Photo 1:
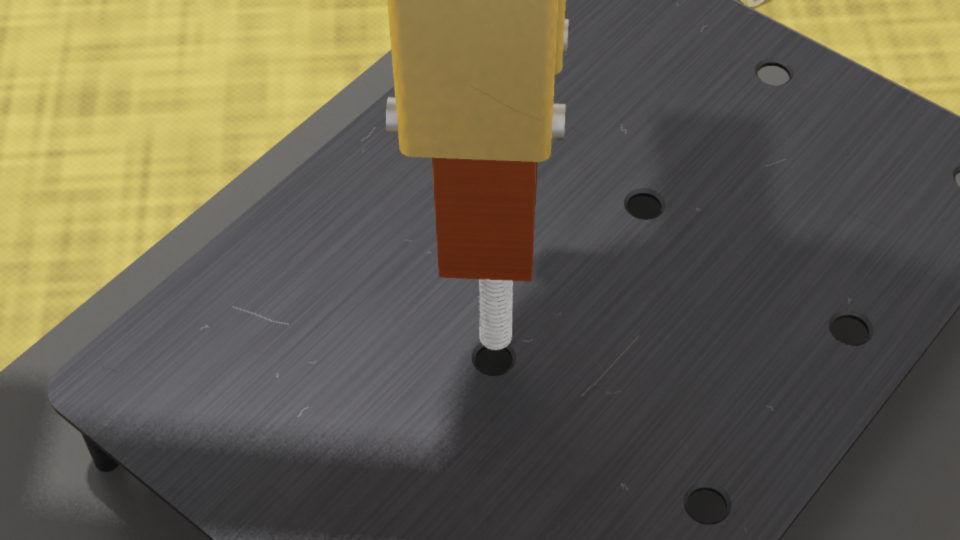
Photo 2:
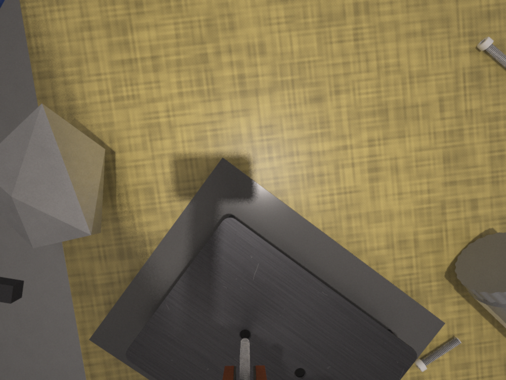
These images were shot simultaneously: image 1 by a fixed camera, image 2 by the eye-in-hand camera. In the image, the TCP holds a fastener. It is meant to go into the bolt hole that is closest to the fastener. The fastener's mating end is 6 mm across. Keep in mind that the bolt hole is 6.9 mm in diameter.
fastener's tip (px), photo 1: [495, 337]
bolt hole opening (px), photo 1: [493, 357]
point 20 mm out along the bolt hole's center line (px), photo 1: [493, 293]
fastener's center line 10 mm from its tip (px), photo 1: [495, 304]
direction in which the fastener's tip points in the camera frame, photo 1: [0.01, 0.60, 0.80]
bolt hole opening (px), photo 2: [245, 335]
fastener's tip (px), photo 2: [244, 342]
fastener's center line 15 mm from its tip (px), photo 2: [244, 358]
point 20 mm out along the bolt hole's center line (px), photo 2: [245, 356]
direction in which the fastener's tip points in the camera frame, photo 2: [-0.03, -0.07, 1.00]
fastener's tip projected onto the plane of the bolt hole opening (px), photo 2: [245, 335]
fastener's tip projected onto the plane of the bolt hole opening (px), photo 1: [495, 357]
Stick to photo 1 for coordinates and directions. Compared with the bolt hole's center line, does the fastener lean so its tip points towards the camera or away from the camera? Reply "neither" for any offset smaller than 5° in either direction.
neither
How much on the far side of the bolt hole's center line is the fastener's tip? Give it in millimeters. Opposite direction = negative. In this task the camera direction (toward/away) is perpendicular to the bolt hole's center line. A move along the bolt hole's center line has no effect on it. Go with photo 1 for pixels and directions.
-0.1
